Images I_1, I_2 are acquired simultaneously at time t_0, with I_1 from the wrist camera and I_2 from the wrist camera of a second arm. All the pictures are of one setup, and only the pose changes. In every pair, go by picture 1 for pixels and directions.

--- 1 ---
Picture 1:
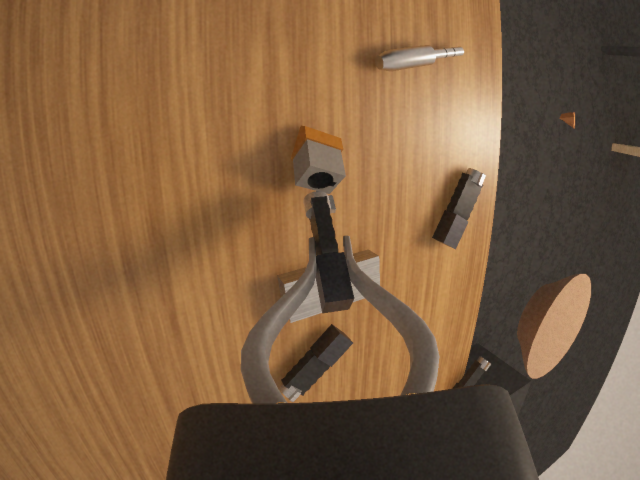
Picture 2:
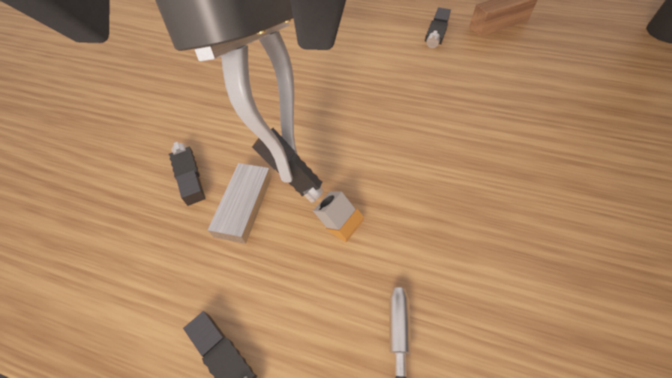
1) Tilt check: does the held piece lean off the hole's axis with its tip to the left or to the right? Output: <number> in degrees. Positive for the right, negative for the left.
-4

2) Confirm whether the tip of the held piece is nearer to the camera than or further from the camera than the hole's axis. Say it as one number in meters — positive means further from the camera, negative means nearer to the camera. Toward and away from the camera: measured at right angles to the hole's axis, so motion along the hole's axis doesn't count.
+0.0051

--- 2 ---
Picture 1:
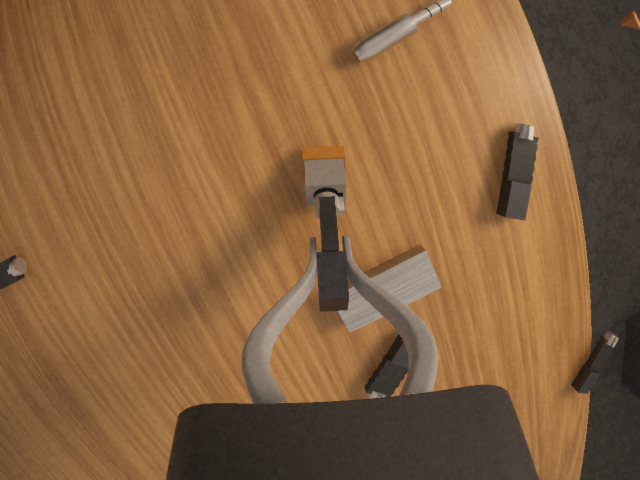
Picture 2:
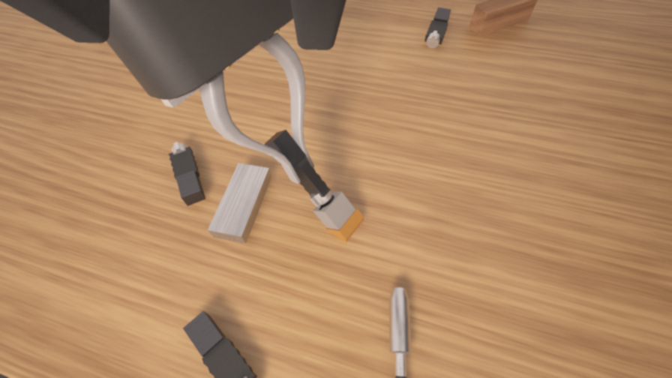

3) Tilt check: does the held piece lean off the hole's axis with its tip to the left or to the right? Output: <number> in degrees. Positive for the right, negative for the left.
0

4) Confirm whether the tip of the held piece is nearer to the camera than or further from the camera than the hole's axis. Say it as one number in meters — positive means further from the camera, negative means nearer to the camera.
0.0000
